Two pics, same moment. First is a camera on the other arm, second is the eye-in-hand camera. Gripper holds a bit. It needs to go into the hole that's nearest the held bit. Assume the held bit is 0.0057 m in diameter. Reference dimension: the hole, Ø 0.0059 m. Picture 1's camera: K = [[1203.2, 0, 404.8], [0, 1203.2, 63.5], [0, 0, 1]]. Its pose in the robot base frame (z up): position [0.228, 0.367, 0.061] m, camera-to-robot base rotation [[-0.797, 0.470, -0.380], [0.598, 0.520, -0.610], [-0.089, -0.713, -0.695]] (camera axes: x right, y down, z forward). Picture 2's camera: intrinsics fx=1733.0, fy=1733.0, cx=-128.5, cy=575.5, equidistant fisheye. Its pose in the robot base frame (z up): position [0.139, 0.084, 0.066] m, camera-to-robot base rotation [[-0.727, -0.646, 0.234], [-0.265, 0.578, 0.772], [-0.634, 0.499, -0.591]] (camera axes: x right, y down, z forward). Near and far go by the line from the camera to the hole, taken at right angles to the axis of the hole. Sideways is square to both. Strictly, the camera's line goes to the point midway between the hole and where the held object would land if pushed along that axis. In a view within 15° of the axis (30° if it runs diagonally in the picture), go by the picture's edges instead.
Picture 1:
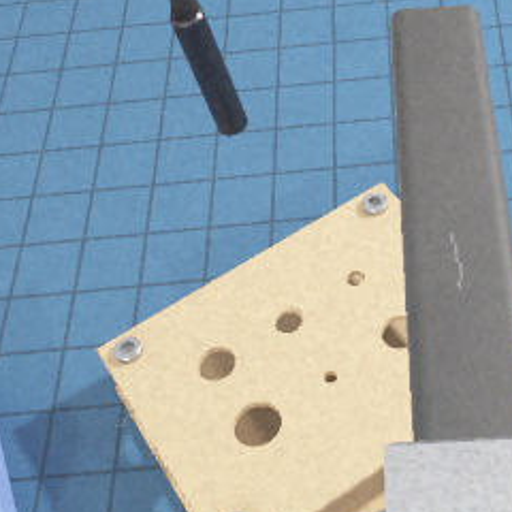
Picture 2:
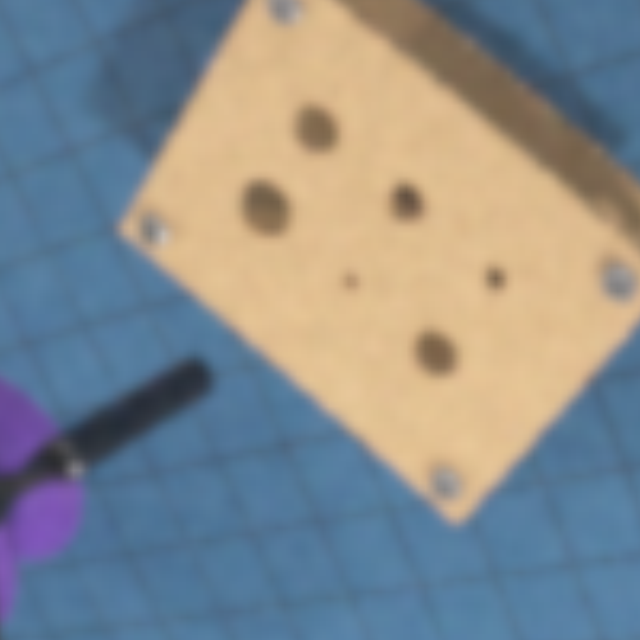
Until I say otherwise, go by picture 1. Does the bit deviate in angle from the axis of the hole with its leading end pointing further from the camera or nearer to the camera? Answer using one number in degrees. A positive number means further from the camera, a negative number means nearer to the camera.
0
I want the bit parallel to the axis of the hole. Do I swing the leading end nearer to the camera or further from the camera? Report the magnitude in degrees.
0 degrees
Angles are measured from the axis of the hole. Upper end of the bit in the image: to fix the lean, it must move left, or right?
right
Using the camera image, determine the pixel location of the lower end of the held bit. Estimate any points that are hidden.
[233, 125]
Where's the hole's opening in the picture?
[287, 319]
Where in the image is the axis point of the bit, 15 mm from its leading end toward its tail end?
[209, 69]
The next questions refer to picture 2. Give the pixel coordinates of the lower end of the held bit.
[199, 374]
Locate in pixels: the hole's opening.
[404, 203]
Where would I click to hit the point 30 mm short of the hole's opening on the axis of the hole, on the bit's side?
[315, 277]
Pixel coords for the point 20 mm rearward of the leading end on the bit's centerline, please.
[102, 434]
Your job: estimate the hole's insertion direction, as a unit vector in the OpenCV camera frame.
[0.63, -0.50, 0.59]
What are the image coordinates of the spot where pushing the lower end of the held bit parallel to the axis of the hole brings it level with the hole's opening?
[404, 203]
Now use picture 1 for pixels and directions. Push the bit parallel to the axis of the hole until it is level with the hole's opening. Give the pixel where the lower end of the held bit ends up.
[287, 319]
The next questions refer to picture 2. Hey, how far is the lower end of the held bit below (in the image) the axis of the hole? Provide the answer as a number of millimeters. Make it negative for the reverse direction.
0
